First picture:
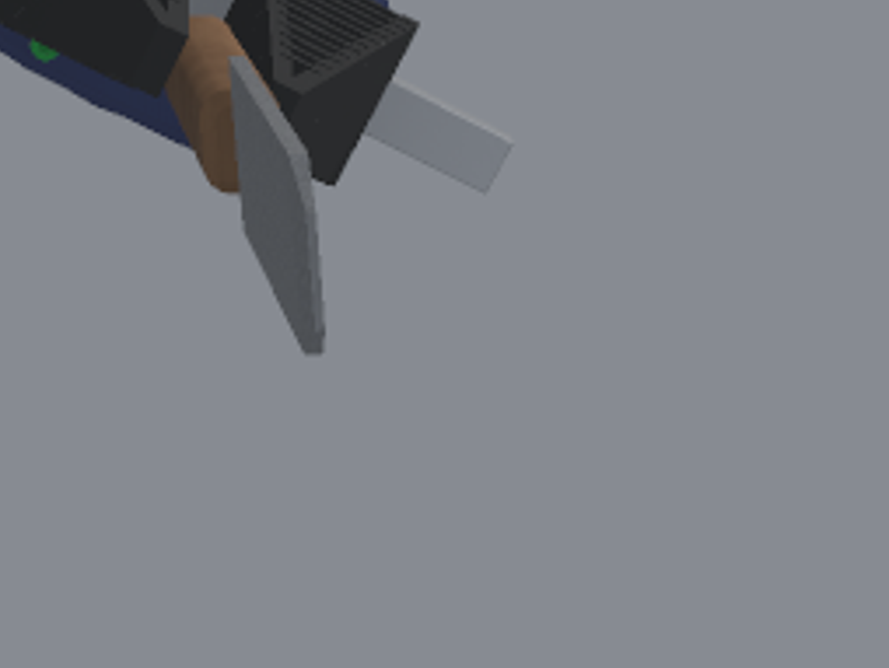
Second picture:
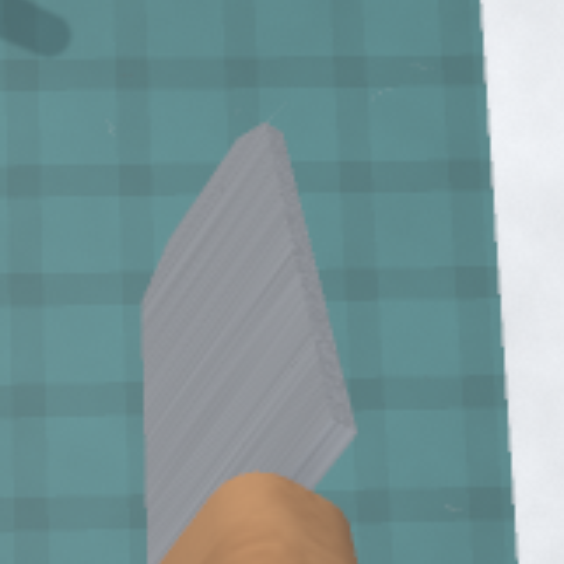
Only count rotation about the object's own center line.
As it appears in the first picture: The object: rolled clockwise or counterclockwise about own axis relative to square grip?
Counterclockwise
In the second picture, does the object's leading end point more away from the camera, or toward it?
Away
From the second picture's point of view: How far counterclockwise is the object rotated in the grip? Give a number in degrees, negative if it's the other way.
-31.6
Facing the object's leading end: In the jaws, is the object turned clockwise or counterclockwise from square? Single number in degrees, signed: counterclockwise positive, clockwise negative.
+31.6
